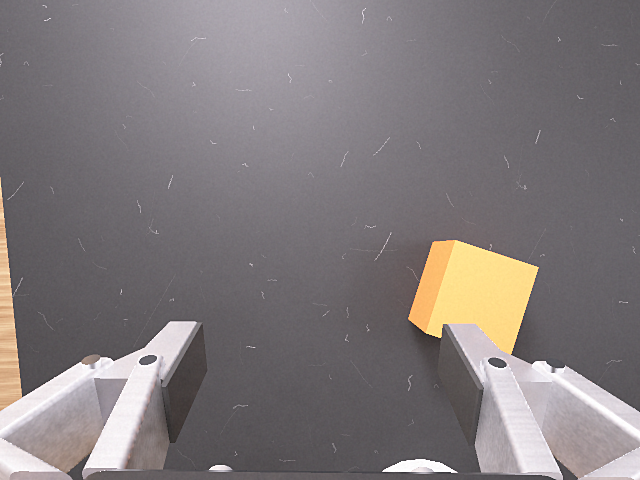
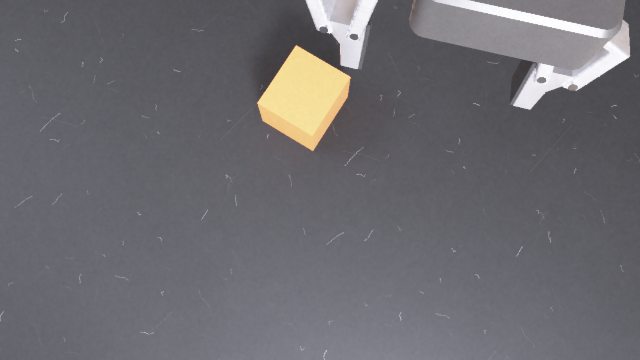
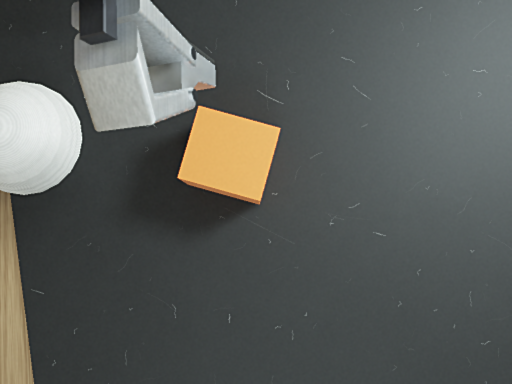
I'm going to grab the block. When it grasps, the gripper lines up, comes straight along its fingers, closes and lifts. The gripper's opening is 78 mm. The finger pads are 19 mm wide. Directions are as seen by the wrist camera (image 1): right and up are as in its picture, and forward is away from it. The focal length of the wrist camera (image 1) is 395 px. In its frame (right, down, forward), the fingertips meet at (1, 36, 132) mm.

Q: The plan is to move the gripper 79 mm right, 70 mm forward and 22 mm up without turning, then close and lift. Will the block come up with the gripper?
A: Yes.
